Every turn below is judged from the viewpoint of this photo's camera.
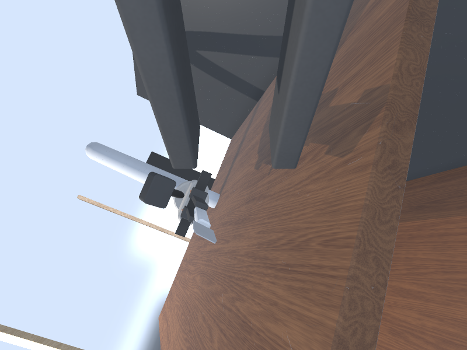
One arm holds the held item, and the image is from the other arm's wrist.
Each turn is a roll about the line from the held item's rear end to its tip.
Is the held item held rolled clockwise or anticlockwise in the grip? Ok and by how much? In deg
clockwise, 6 degrees
